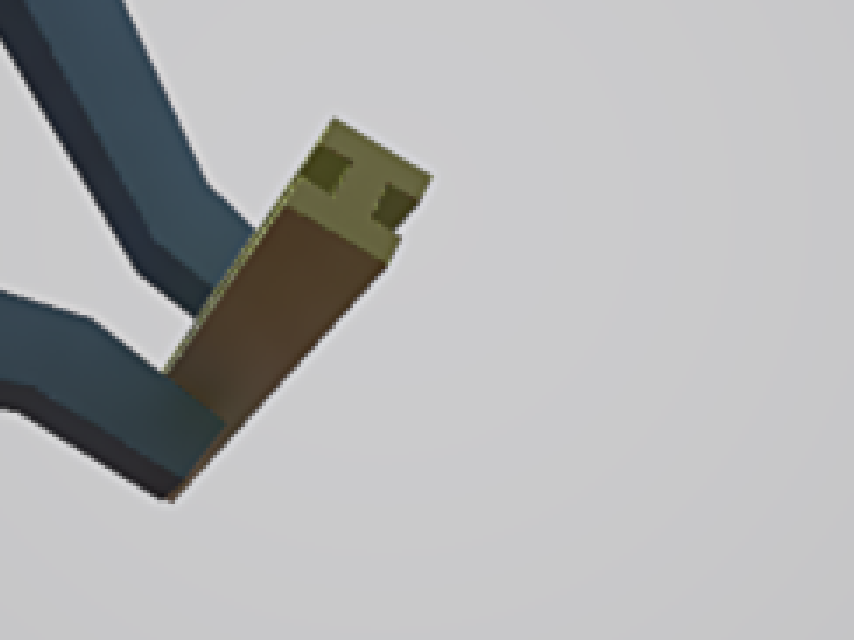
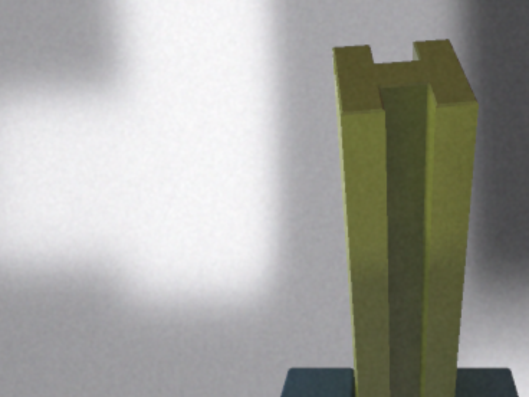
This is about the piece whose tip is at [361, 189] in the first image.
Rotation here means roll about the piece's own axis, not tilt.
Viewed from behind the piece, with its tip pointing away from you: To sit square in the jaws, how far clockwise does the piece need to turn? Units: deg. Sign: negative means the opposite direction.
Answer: -8.4
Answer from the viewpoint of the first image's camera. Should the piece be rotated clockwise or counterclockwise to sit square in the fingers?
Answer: Clockwise
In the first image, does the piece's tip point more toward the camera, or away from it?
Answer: Toward
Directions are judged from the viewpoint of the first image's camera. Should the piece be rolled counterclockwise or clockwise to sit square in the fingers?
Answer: Clockwise
